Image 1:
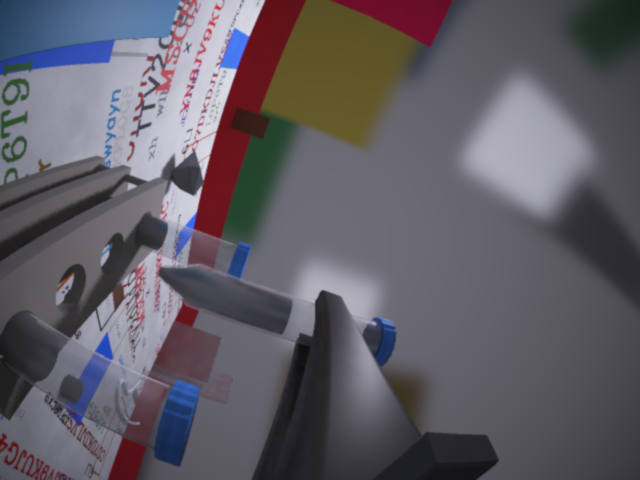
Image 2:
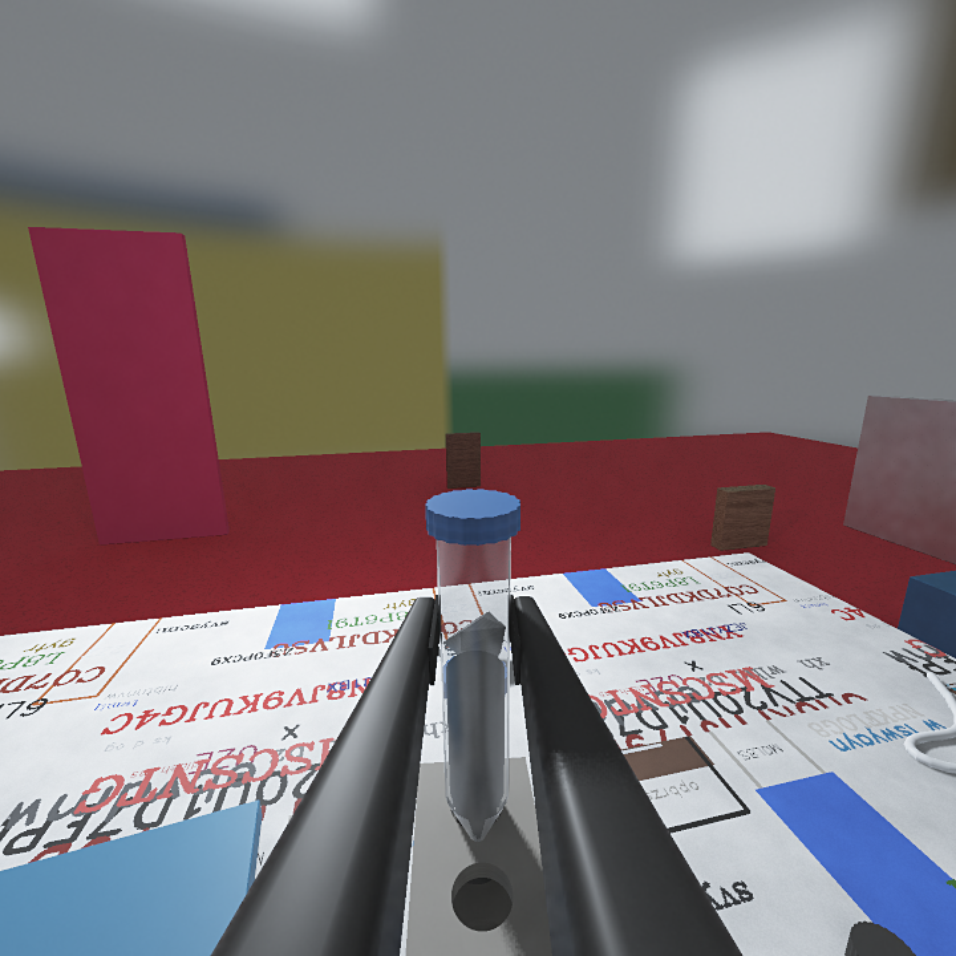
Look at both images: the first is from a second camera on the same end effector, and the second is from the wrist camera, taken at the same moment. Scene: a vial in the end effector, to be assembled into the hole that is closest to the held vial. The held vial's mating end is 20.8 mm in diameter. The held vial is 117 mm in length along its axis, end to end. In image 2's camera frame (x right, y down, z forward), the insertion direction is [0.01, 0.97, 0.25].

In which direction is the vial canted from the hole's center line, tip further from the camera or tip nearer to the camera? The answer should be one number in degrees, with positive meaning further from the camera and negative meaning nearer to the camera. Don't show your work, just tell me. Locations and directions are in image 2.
1

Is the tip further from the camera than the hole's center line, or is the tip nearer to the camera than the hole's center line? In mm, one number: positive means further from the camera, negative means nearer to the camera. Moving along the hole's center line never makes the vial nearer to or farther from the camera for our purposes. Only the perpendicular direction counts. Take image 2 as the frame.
0.2

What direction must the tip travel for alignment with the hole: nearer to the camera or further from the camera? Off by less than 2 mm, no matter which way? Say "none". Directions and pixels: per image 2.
none
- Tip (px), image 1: (158, 270)
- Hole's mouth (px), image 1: (112, 253)
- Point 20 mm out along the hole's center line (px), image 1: (145, 268)
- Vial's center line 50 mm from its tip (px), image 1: (256, 307)
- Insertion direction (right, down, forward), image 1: [-0.92, -0.33, -0.19]
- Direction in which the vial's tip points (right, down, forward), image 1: [-0.92, -0.34, -0.18]
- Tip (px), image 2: (477, 834)
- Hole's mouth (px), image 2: (482, 894)
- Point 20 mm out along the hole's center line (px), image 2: (481, 850)
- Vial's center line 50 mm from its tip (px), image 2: (475, 709)
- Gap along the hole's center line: 27.1 mm
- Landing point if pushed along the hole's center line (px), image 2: (478, 894)
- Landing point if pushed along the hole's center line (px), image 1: (113, 251)
